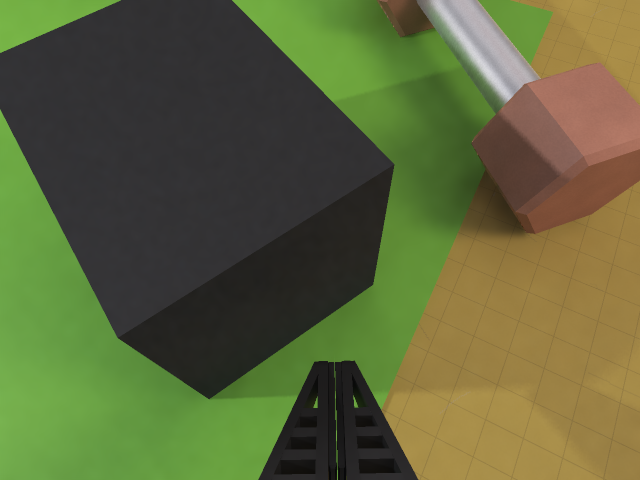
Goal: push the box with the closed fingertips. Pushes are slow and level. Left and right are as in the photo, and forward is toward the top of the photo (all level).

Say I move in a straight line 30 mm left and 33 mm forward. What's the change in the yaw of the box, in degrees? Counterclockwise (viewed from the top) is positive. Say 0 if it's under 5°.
0

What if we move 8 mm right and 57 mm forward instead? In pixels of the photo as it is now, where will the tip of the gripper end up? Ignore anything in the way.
(354, 208)
